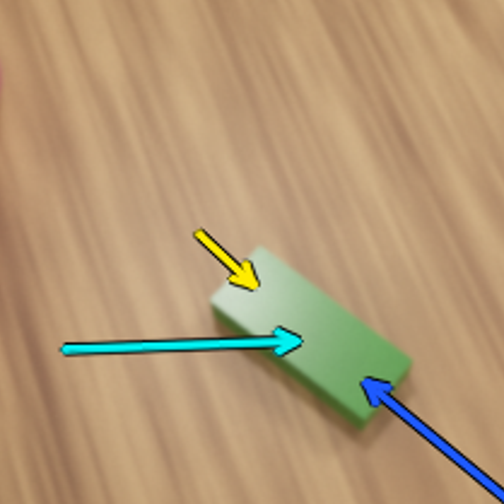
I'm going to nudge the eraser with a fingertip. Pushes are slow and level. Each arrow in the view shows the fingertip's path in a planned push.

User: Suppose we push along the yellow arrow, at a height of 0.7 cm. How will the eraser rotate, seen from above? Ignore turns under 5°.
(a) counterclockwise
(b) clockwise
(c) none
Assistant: c
